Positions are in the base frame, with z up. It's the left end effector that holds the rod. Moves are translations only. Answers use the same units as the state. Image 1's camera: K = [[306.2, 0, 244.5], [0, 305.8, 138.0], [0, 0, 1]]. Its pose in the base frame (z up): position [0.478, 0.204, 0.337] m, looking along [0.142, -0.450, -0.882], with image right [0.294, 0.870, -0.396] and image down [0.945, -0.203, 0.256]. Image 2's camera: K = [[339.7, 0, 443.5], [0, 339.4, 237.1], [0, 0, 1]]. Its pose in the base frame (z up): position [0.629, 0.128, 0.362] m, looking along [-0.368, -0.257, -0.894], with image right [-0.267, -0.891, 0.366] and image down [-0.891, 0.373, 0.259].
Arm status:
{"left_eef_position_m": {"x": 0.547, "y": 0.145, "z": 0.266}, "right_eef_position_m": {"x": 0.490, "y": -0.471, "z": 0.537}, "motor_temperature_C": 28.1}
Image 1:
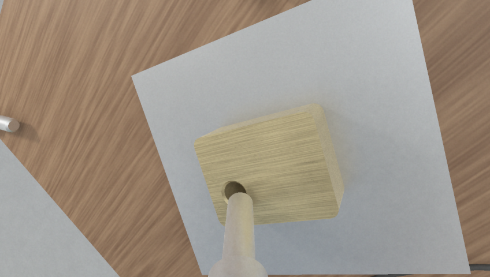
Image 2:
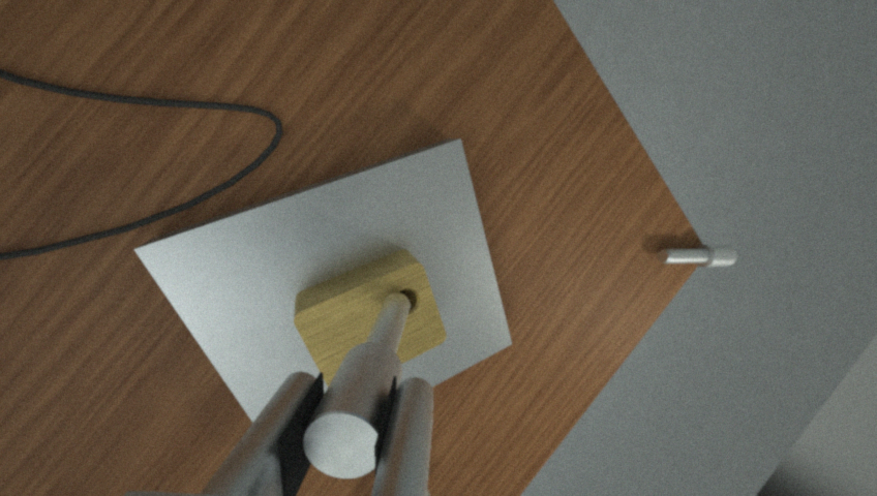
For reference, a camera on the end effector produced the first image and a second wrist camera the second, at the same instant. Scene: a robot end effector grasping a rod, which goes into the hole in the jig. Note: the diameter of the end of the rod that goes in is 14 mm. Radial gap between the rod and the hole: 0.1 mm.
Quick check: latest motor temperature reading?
28.1 C
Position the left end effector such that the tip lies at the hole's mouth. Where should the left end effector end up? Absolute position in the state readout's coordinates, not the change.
{"x": 0.543, "y": 0.140, "z": 0.262}
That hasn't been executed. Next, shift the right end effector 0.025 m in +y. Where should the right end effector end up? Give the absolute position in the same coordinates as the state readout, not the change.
{"x": 0.490, "y": -0.446, "z": 0.537}
